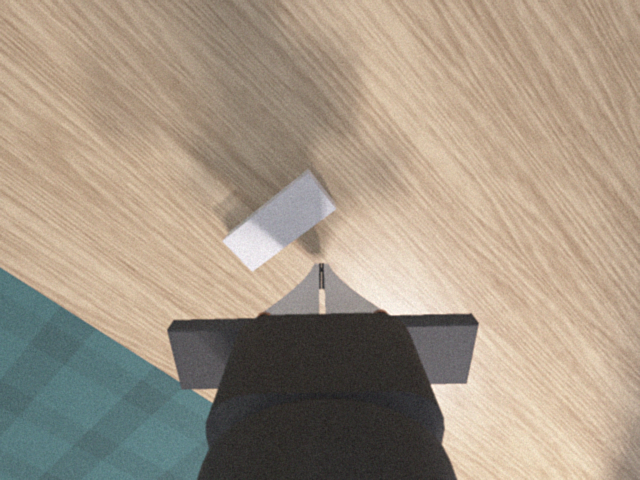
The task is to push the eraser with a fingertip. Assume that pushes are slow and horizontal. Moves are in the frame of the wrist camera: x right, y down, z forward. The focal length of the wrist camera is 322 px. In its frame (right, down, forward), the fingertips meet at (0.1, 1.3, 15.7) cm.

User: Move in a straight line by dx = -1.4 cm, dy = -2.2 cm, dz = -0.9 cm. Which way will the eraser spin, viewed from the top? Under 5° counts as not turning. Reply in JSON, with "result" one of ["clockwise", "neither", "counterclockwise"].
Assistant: {"result": "counterclockwise"}
